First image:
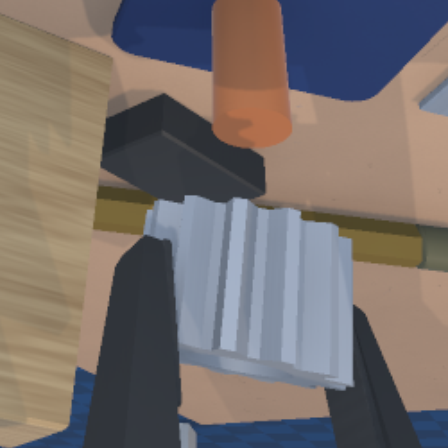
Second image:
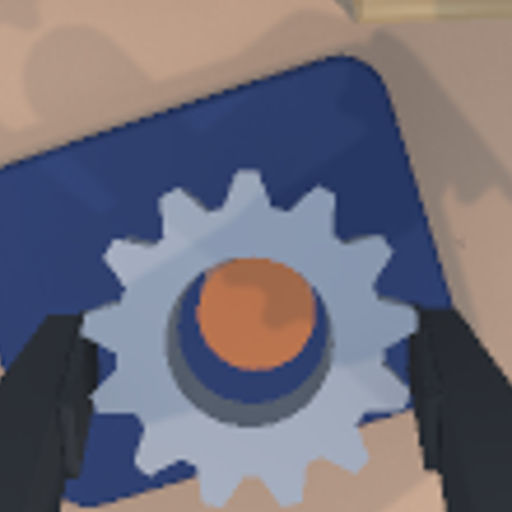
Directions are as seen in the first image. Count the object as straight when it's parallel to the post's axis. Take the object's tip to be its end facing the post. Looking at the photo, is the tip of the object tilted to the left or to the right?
To the right.
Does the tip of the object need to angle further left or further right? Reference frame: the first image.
Further left
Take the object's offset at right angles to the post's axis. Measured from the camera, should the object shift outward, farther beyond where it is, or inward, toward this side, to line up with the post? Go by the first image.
Inward
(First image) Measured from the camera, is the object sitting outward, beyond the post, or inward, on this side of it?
Outward
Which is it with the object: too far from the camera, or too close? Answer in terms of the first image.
Too far from the camera, 1.8 mm.
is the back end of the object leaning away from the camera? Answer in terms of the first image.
yes
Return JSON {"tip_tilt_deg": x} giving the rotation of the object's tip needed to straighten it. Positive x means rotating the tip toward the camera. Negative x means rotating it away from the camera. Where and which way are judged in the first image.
{"tip_tilt_deg": -8}
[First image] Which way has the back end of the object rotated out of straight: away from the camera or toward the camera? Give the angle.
Away from the camera, 8°
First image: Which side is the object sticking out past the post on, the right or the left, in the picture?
left
